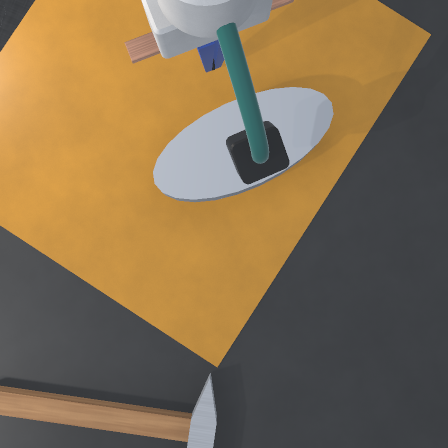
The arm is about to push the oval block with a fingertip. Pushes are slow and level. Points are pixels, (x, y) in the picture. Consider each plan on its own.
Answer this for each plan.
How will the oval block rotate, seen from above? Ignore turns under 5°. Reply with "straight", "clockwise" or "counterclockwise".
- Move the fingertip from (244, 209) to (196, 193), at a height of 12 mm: clockwise
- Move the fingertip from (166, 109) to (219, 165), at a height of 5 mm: counterclockwise
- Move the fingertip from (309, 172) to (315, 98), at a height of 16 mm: counterclockwise
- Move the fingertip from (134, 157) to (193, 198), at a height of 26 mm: counterclockwise
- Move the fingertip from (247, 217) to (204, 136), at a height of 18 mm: clockwise
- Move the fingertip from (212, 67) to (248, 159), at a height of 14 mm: straight
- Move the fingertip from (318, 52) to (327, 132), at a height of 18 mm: clockwise
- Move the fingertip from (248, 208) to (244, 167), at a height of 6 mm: straight
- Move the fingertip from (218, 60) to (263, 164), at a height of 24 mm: clockwise
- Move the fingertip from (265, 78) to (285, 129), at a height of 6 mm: clockwise
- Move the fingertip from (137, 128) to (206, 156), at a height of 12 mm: counterclockwise
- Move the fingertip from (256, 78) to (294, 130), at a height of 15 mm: clockwise
